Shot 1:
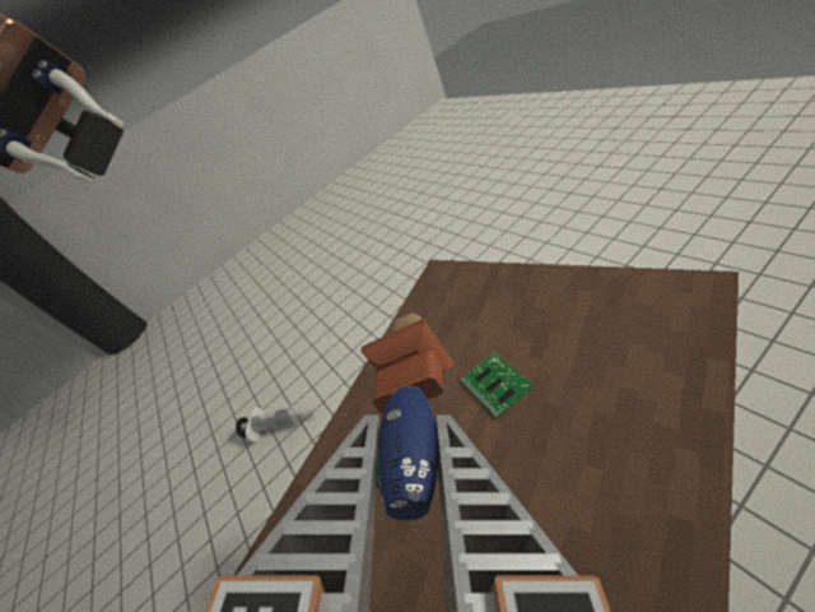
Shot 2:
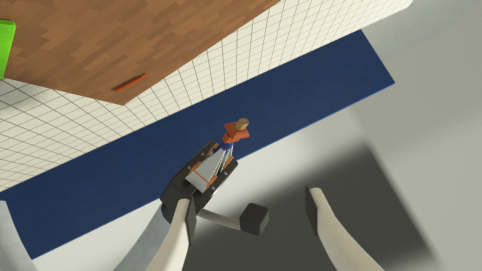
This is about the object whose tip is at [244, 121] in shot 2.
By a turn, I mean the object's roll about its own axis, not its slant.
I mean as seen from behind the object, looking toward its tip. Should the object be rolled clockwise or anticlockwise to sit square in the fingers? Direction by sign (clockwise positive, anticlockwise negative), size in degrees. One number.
29.9
